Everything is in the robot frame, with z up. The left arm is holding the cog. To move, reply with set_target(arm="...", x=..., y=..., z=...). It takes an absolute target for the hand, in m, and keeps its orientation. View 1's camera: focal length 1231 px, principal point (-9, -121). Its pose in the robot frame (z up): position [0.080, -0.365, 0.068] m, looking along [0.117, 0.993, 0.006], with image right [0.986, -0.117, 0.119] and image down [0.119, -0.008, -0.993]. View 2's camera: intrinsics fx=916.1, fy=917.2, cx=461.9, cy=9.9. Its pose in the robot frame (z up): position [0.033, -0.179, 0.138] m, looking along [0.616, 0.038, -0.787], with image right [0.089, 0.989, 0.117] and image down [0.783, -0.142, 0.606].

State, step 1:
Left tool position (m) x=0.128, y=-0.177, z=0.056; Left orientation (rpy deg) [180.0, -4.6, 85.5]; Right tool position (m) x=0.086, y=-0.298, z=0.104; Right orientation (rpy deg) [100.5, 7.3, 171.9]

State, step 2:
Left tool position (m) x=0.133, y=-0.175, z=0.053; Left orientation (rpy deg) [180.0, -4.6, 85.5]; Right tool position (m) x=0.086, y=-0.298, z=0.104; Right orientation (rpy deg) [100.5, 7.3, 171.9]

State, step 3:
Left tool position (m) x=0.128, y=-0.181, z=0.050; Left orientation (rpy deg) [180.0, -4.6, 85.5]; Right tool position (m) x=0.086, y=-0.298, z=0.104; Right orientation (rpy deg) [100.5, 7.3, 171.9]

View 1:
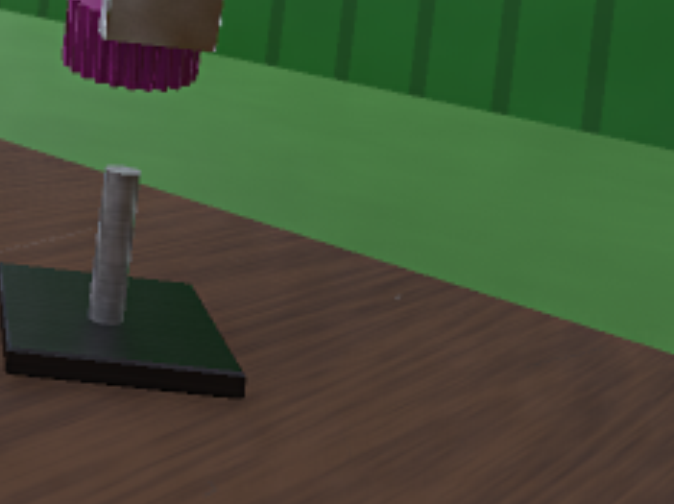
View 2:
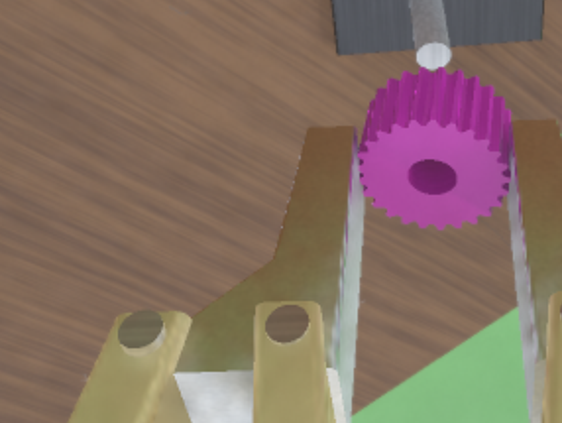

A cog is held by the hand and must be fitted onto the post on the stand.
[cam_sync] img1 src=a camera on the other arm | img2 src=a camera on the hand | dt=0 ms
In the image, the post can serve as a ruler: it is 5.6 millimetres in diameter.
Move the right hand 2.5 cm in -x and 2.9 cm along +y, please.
set_target(arm="right", x=0.061, y=-0.269, z=0.104)
